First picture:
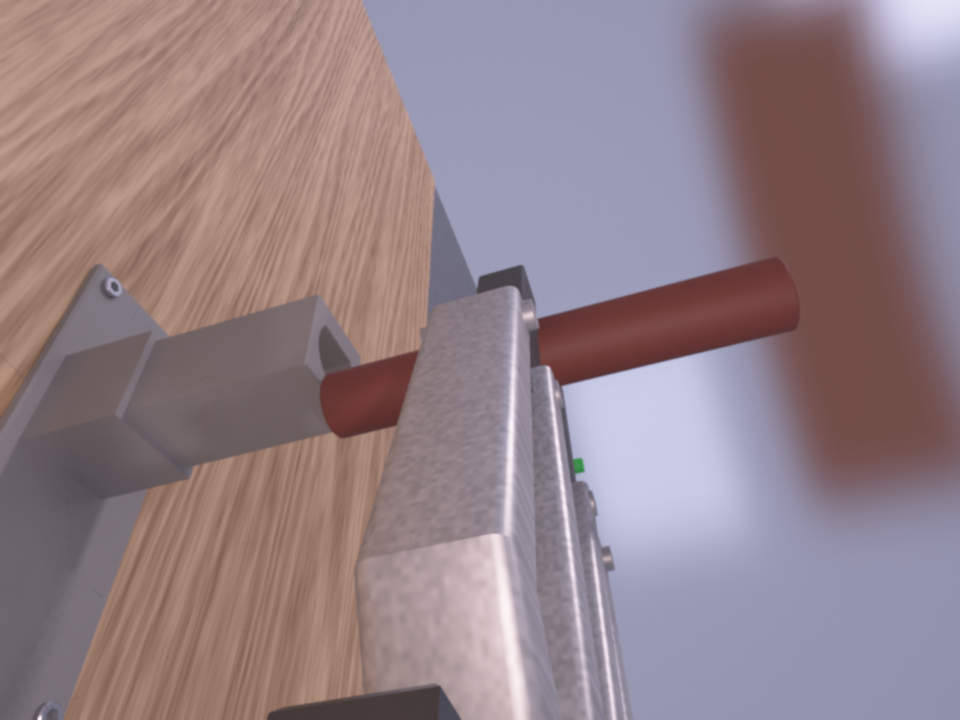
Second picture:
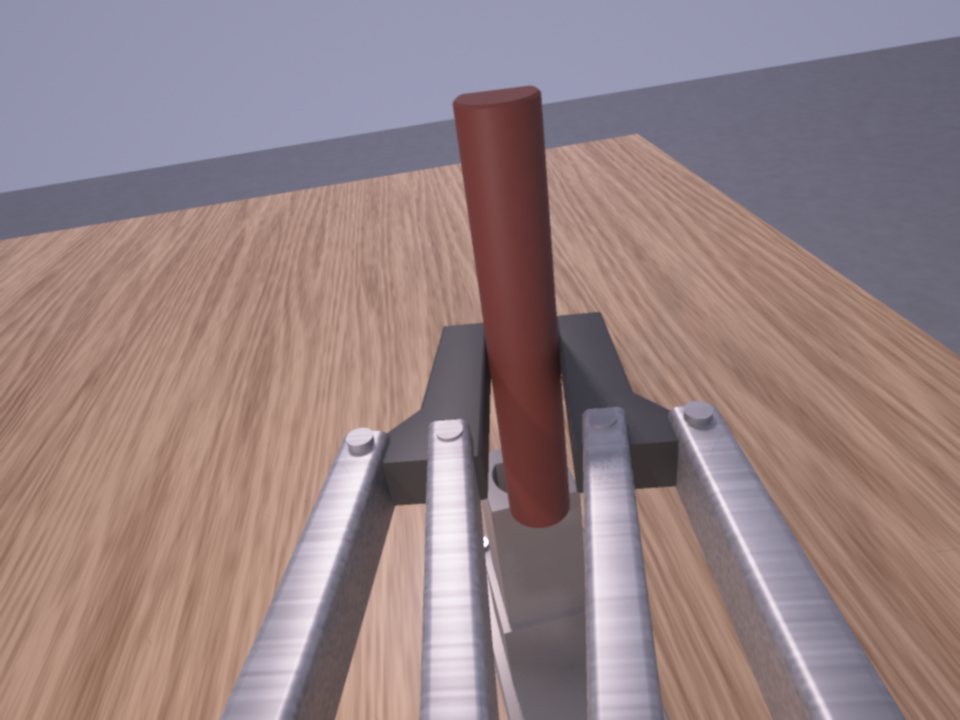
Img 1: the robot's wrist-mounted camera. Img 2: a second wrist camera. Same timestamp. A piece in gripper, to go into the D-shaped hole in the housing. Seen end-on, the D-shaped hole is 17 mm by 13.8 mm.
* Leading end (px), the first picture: [335, 406]
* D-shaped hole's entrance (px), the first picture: [336, 360]
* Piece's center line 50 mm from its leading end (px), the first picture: [554, 351]
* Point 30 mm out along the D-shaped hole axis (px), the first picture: [456, 328]
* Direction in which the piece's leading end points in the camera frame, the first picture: [-0.95, 0.24, 0.19]
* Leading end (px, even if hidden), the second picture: [539, 506]
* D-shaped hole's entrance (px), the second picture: [524, 471]
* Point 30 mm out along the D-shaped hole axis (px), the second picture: [513, 379]
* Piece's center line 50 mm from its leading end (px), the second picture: [521, 332]
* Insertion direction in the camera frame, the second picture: [0.12, 0.83, 0.54]
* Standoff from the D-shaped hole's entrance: 1 mm
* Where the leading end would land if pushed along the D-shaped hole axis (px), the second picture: [540, 509]
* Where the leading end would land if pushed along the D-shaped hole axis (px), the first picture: [330, 407]
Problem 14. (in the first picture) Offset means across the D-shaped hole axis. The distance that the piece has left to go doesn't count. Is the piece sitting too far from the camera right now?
No
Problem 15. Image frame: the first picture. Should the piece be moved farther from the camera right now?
Yes
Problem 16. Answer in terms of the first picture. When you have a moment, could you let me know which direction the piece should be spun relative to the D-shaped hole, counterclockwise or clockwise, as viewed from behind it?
Counterclockwise
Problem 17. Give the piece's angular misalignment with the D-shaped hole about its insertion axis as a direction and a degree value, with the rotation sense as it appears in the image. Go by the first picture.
clockwise 13.2 deg
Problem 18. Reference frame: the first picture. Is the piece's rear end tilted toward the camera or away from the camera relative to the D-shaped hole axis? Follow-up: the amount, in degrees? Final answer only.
0.0°
